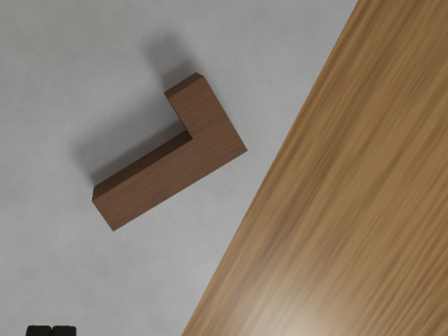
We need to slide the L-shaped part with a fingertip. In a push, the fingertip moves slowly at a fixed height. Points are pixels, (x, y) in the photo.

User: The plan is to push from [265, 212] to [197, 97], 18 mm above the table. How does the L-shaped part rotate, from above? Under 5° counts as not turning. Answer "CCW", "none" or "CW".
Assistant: CCW
